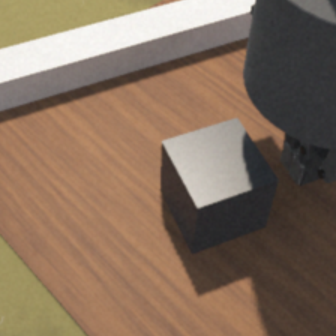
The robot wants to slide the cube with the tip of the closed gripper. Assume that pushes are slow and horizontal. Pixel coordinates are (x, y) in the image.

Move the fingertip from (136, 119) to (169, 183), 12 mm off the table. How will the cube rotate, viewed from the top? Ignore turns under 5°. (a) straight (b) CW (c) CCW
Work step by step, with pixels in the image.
In the image, it goes mostly down.
The center of mass is at (215, 185). Projected to the push's height, it's at (213, 194).
The push's line passes left of the center of mass.
Pushing down, left of the center of mass, turns it counterclockwise.
Answer: c
